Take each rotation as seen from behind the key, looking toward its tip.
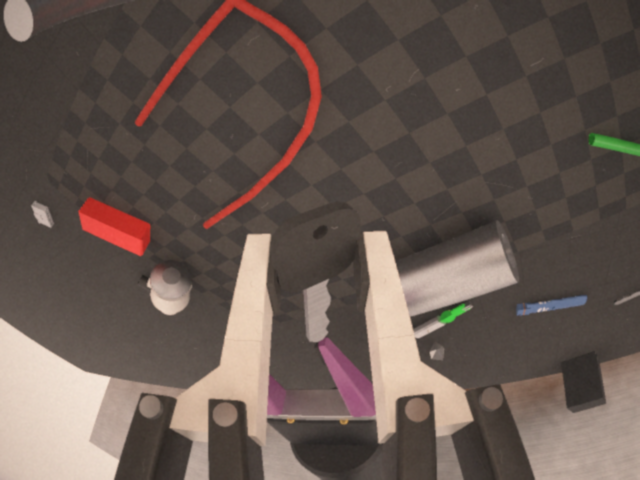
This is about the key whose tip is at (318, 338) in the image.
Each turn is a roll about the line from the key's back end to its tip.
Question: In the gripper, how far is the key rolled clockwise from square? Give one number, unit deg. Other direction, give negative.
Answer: -28
